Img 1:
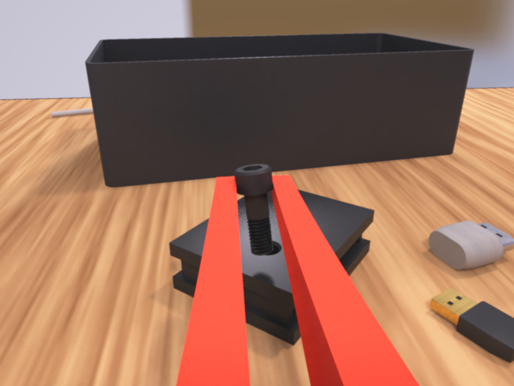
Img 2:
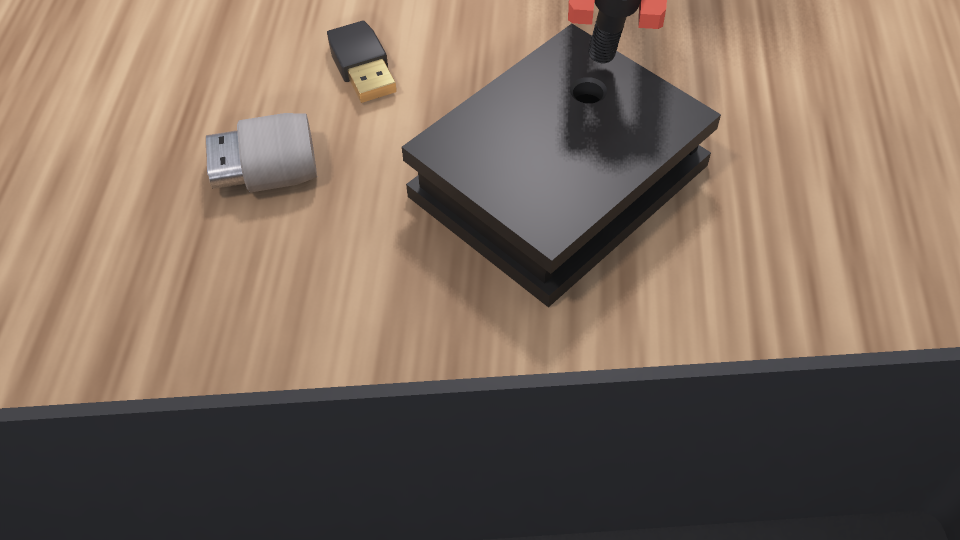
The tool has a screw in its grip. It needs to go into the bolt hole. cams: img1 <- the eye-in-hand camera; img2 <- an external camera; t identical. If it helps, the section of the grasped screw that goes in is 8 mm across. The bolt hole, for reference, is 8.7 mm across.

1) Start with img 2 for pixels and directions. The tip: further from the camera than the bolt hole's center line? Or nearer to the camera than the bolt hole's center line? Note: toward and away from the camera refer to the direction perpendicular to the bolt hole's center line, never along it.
further
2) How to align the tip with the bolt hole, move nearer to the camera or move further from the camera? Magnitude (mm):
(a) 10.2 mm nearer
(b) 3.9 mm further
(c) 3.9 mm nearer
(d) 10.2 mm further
a
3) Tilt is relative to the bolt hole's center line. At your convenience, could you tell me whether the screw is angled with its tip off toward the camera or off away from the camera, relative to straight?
Away
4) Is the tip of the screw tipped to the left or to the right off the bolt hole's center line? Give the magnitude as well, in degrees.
6° left
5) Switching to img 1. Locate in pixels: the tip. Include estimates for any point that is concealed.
(262, 251)
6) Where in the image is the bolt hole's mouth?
(267, 247)
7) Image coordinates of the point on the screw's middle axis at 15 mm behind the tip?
(257, 210)
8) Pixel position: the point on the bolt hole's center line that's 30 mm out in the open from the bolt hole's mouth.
(268, 173)
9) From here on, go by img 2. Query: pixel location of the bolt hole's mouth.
(588, 90)
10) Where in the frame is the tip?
(601, 53)
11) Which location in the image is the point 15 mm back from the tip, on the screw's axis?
(611, 18)
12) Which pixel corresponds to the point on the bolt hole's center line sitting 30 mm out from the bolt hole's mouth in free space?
(596, 5)
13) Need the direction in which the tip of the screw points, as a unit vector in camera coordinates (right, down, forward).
[-0.07, 0.44, 0.90]
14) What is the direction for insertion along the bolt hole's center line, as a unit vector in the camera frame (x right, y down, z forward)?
[0.02, 0.58, 0.81]
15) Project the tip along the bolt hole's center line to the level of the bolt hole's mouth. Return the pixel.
(600, 66)
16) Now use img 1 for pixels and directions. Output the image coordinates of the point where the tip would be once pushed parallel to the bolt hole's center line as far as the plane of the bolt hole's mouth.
(262, 263)
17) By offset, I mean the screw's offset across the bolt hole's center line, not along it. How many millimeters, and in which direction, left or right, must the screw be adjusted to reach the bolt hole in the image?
1.9 mm, right
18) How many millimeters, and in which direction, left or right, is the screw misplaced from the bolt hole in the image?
1.9 mm, left
